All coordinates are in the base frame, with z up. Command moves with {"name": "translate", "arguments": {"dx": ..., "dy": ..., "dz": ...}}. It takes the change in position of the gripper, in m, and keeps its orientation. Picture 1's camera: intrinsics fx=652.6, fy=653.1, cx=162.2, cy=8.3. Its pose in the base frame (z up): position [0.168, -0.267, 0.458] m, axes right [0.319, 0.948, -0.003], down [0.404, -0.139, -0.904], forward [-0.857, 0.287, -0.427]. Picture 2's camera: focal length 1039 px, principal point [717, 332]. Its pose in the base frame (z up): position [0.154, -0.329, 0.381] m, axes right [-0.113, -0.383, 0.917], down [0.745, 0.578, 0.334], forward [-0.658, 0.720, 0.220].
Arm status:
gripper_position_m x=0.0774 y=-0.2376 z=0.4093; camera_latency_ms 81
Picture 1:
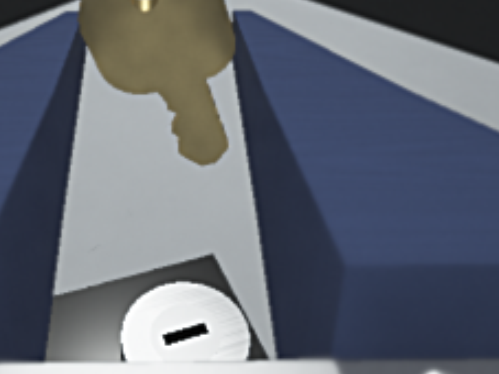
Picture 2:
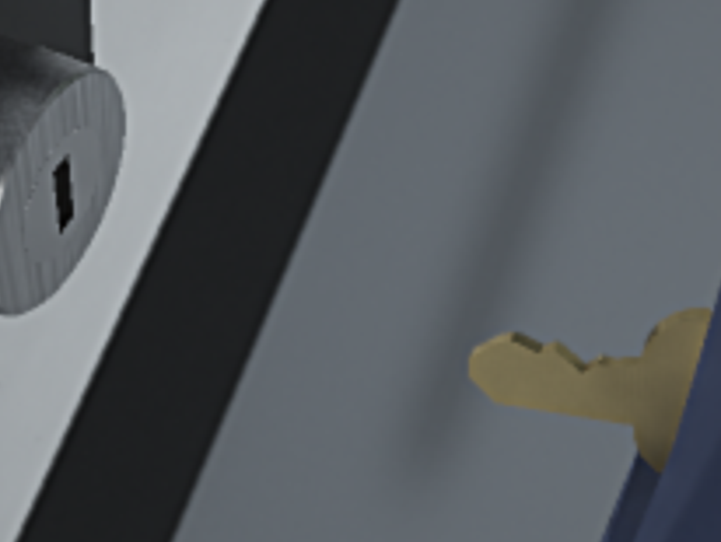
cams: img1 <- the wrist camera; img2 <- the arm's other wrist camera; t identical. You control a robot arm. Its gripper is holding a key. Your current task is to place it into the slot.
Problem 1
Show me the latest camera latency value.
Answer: 81 ms
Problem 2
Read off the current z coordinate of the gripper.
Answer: 0.4093 m
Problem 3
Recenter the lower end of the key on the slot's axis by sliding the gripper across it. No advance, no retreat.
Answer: {"name": "translate", "arguments": {"dx": -0.0010, "dy": -0.0035, "dz": 0.0000}}
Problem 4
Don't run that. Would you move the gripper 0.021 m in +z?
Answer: {"name": "translate", "arguments": {"dx": 0.0000, "dy": 0.0000, "dz": 0.0210}}
